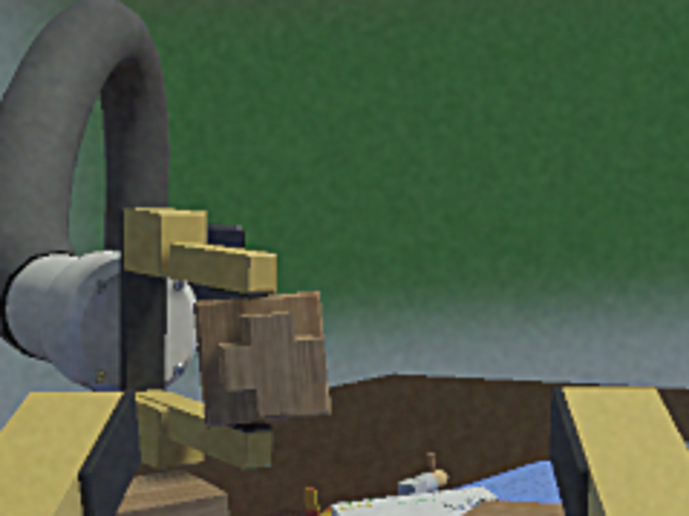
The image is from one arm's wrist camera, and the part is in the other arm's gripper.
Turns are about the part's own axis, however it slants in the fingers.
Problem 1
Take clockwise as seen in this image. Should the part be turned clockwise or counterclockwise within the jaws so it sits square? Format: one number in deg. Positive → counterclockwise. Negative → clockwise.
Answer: -6
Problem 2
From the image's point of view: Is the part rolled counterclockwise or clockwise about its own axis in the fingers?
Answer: Counterclockwise
